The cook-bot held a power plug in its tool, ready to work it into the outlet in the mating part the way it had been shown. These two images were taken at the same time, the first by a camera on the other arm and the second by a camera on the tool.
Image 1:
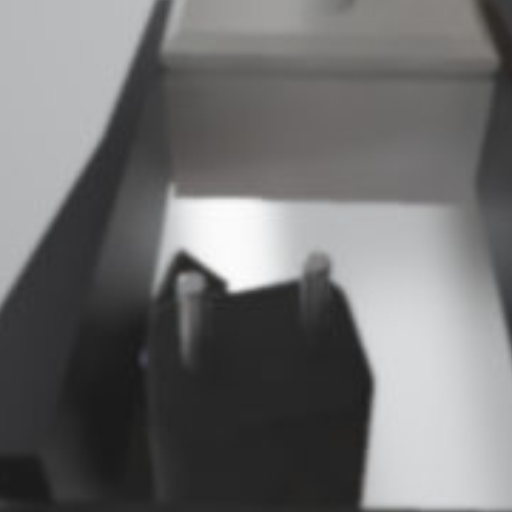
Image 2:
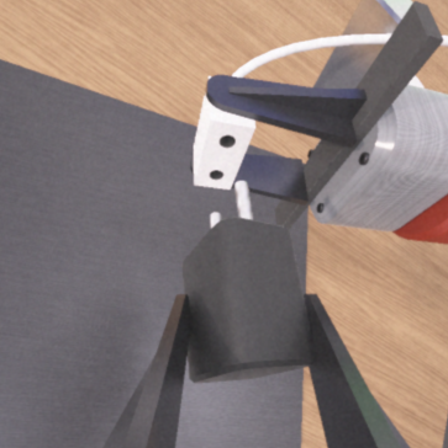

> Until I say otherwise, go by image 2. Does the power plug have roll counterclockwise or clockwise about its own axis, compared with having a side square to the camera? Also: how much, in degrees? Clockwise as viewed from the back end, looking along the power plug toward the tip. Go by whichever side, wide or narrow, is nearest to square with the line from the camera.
clockwise, 32°
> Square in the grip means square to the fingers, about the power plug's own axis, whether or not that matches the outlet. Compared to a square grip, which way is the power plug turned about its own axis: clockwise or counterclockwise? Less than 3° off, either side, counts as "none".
clockwise
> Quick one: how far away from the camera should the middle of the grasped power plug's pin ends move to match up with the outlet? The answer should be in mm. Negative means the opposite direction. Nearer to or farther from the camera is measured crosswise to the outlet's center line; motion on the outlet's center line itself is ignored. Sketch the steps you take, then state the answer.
Image 2: tip at (227, 200), outlet at (221, 159)
Image 1: tip at (255, 271), outlet at (319, 151)
Let g be the gap along the axis, d the offset away from image 2's camera, and s the offset to the right in image 2
s ≈ 1.2 mm
In image 2 it looks 13.5 mm out along the axis: 0.73 g + 0.68 d = 13.5
In image 1 it looks -8.6 mm across the axis (right is positive): 0.98 d - 0.21 s = -8.6
Solving: g = 26.4 mm, d = -8.5 mm
=> 8.5
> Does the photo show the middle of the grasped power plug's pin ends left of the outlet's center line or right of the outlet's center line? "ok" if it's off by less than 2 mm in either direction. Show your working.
Tip at (227, 200), outlet at (221, 159)
Gap along the axis ≈ 26.3 mm
Pushed straight in, it lands at (223, 143)
Its miss has a component of 3.2 px right
Scale that way ≈ 2.56 px/mm
Offset = 3.2 / 2.56 = 1.2 mm
=> ok
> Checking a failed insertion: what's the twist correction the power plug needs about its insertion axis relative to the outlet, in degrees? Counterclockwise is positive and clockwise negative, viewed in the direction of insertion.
13°
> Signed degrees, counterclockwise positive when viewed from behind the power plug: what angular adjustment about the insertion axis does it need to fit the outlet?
+13
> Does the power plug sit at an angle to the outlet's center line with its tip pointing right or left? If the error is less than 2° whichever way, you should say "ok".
left
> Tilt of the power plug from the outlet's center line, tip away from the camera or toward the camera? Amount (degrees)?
toward, 1°
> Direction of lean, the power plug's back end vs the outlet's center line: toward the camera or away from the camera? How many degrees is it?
away, 1°
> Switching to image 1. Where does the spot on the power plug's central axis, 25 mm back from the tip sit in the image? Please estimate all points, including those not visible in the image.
(256, 376)
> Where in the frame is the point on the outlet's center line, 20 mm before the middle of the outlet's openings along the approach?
(314, 251)
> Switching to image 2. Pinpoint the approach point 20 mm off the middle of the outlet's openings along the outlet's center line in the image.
(223, 200)
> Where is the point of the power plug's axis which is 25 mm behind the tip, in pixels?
(235, 265)
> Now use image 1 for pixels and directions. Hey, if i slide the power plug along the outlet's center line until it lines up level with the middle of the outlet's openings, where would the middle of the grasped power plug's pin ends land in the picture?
(254, 143)
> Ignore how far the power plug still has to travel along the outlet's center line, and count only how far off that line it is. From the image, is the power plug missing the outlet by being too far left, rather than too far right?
Yes
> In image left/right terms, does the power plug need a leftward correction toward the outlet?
No
